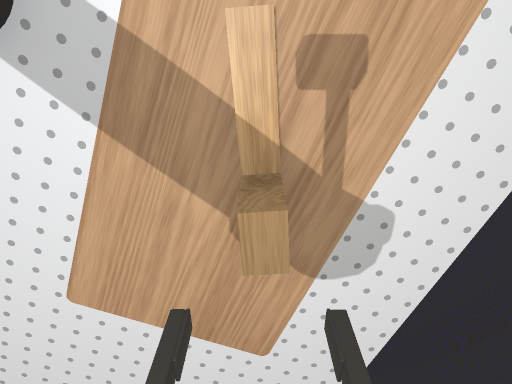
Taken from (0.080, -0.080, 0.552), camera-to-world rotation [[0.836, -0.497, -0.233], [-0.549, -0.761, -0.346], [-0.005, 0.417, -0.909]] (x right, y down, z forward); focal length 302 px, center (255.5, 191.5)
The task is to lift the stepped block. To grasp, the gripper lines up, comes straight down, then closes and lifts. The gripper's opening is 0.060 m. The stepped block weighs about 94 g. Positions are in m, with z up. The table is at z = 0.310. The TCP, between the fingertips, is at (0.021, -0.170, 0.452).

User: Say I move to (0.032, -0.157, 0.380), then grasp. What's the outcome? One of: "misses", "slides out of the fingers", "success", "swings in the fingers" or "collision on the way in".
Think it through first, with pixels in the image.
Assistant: Open fingertips: (214, 208) and (307, 208)
Their height above the table: 0.070 m
Way in: clear.
The fingers overlap it by 0.005 m from their tips.
Width at the pads: 0.032 m
Once gripped, the pads press on it head-on.
Weight: about 94 g
Center of mass: (261, 189), 0.003 m horizontally from the middle of where it's gripped
The pads can hold that.
Answer: success

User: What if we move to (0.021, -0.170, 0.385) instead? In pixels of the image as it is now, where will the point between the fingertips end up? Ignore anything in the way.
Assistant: (258, 235)

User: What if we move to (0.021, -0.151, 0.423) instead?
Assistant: (237, 248)
